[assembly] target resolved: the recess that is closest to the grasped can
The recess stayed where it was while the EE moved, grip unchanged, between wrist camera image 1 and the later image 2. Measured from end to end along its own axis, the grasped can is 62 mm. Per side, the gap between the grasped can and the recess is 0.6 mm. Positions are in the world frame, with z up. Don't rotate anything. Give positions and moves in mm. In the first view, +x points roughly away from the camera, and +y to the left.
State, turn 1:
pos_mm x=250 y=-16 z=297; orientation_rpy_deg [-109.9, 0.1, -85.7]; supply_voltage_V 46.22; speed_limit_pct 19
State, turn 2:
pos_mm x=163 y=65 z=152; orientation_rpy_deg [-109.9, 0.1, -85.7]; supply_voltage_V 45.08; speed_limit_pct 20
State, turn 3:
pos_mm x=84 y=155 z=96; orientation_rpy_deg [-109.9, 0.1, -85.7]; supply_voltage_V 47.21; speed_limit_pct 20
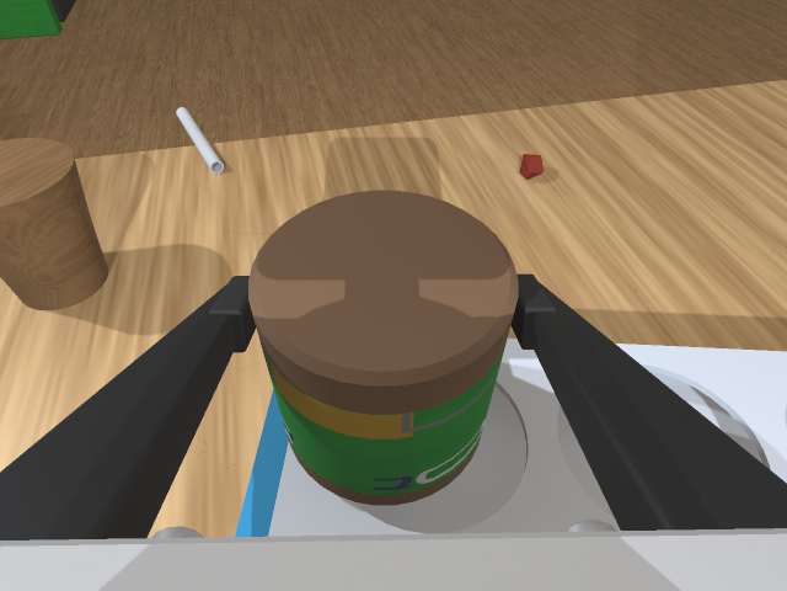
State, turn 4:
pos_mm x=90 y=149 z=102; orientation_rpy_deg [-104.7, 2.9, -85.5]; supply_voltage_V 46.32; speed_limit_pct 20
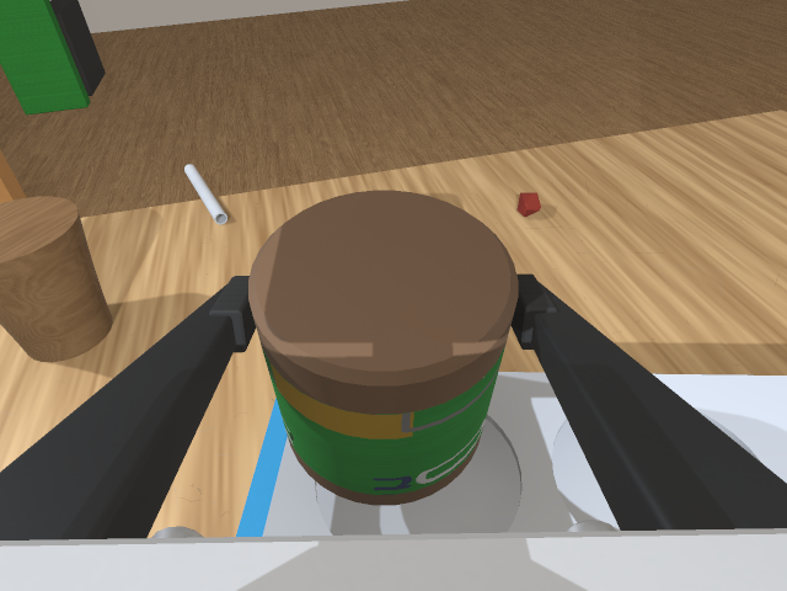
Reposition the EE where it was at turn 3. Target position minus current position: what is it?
x=-6 y=6 z=-6

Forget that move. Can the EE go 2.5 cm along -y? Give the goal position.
x=90 y=124 z=102
